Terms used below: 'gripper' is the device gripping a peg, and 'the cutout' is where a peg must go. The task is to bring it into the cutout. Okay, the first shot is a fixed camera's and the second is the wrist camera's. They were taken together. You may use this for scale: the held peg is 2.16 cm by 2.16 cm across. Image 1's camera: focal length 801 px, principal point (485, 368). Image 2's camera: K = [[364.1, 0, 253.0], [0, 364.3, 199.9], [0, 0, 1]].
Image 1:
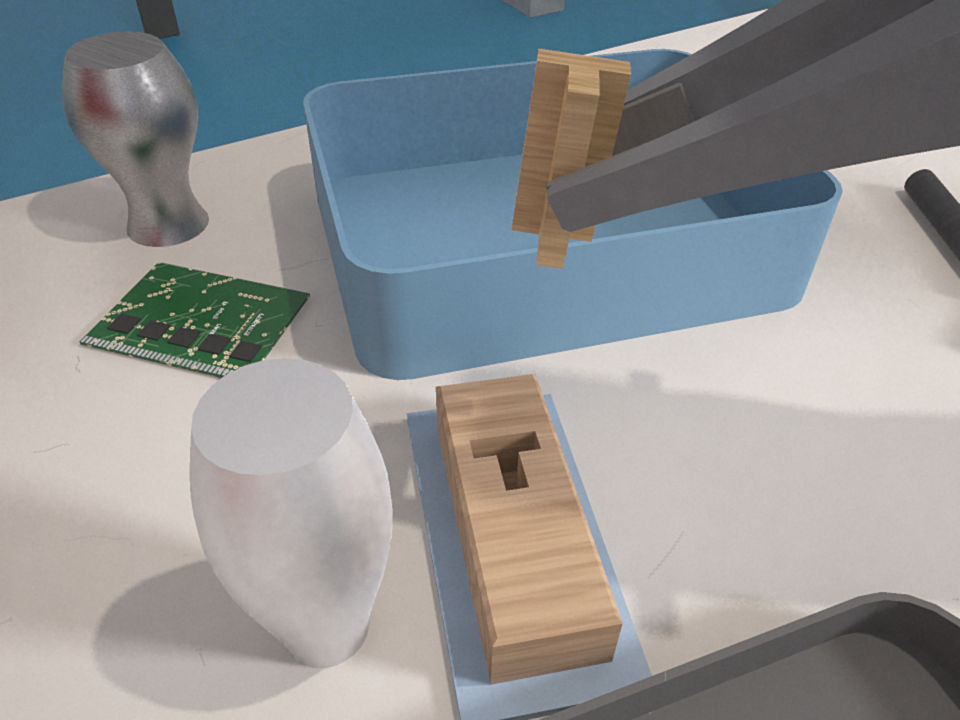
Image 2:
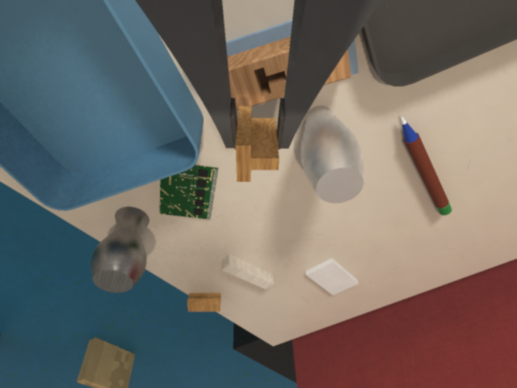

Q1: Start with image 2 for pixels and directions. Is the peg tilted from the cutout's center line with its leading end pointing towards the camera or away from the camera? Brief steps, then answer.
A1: If it were straight, the peg would be seen about 31° from end-on
It's seen about 26° from end-on
Its tail end leans 31 - 26 = 5° towards the camera, so its leading end points away from the camera
Answer: away
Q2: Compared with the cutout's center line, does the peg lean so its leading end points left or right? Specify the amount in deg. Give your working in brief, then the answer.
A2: Leading end at (257, 123)
30 mm back along its center line: (257, 148)
If it were straight, that would be at (259, 152)
The difference has a component of 1.2 px left
At about 1.85 px/mm, that's 1.2 / 1.85 = 0.6 mm
Its tail end leans asin(0.6 / 30) = 1° that way, so its leading end points right
Answer: right, 1°
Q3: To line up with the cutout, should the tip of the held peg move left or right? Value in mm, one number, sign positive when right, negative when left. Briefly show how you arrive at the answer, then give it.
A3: Leading end at (257, 123), cutout at (271, 79)
Gap along the axis ≈ 74.1 mm
Pushed straight in, it lands at (253, 70)
Its miss has a component of 16.9 px left
Scale that way ≈ 1.32 px/mm
Offset = 16.9 / 1.32 = 12.8 mm
Answer: 12.8
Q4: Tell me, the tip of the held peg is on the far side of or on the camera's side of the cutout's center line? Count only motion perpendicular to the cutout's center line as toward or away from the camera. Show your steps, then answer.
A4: Image 2: leading end at (257, 123), cutout at (271, 79)
Image 1: leading end at (551, 243), cutout at (509, 461)
Let g be the gap along the axis, d the offset away from image 2's camera, and s the offset to the right in image 2
s ≈ -12.8 mm
In image 2 it looks 23.4 mm out along the axis: 0.43 g + 0.9 d + 0.05 s = 23.4
In image 1 it looks 57.4 mm out along the axis: 0.63 g - 0.07 d - 0.77 s = 57.4
Solving: g = 74.5 mm, d = -8.9 mm
Answer: camera's side
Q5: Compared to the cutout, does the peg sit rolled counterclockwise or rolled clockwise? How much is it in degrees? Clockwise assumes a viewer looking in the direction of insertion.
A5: clockwise, 17°
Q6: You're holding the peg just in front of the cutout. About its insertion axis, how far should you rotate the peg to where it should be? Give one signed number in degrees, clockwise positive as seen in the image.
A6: -17°
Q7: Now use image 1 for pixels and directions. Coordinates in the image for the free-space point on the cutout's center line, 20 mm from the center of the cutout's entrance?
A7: (512, 418)
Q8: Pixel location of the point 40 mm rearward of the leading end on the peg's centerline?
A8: (579, 97)
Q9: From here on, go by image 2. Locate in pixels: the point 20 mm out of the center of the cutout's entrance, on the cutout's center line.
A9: (273, 91)
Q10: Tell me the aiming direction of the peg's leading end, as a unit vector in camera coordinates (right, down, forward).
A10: [0.01, -0.62, 0.78]
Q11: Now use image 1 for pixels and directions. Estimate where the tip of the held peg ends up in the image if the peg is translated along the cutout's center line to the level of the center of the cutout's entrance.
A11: (534, 430)
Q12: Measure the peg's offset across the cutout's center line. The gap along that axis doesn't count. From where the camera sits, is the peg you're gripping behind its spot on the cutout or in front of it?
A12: Behind
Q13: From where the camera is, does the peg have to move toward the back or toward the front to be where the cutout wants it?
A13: front
